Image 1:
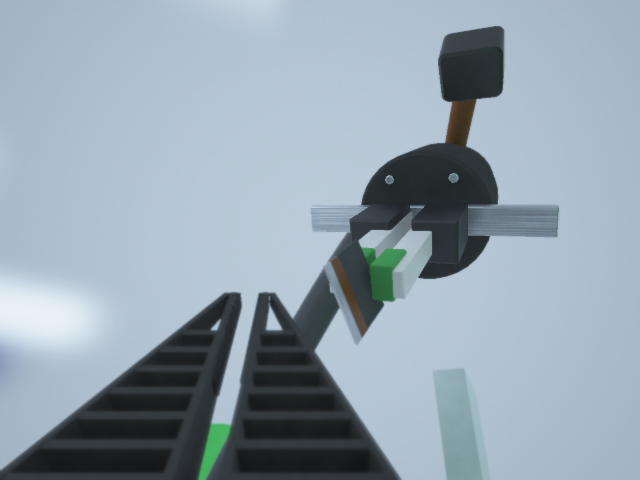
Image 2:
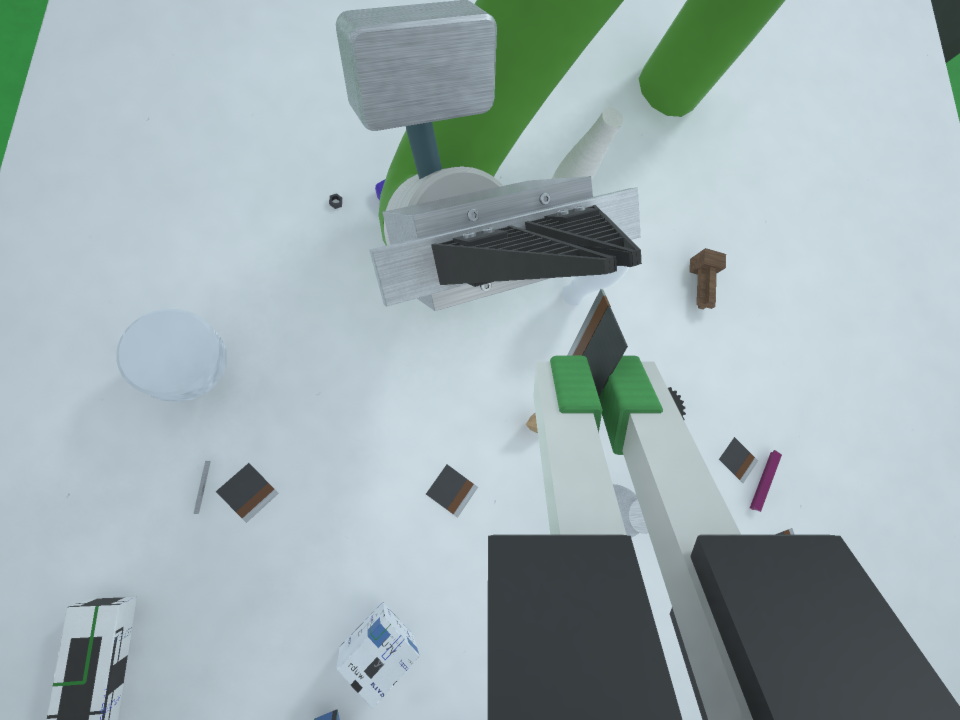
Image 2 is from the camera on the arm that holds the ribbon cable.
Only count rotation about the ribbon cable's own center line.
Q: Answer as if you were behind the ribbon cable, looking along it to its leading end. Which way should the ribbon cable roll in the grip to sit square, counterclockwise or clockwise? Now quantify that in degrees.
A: Counterclockwise, 19°

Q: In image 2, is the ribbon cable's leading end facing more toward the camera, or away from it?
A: Away

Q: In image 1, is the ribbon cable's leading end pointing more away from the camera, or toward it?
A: Toward

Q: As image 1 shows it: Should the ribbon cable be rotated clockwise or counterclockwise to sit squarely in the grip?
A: Clockwise

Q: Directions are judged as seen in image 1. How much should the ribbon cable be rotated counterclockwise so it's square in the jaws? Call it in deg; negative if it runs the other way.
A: -19

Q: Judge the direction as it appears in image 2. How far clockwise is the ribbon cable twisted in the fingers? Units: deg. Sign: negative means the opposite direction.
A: 19
